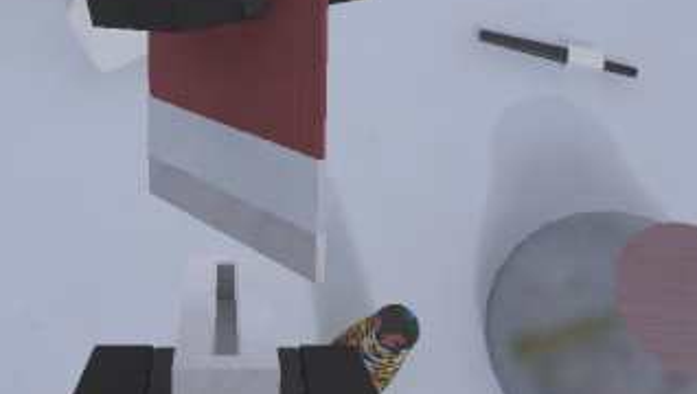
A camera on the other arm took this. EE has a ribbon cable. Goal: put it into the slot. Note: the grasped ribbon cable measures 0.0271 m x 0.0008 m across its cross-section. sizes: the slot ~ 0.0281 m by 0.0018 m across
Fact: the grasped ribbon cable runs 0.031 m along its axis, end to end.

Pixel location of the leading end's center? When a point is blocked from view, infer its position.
(225, 231)
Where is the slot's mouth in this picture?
(226, 300)
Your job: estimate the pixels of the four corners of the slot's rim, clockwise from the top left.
(217, 261), (234, 261), (238, 354), (213, 354)
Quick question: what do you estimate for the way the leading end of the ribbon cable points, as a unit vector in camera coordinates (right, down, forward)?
[0.00, 0.98, 0.21]
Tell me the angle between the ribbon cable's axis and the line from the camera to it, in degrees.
70°
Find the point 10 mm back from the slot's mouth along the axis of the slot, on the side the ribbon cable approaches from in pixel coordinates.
(226, 190)
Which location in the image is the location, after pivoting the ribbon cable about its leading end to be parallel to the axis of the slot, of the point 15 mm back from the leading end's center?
(225, 63)
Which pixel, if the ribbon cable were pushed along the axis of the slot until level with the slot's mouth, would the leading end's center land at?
(225, 300)
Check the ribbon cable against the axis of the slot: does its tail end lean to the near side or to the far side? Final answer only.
Near side
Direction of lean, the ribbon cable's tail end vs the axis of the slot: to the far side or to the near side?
Near side
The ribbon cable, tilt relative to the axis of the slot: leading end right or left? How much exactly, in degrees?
0°
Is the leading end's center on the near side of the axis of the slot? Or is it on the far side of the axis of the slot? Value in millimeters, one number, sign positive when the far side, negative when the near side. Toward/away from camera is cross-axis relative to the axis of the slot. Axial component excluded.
+0.3
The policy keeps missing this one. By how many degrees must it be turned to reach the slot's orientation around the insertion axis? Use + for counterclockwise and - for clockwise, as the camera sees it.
-33°
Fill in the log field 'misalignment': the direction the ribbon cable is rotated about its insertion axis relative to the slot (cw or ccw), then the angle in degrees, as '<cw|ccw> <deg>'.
ccw 33
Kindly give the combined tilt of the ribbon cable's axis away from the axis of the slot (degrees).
8°
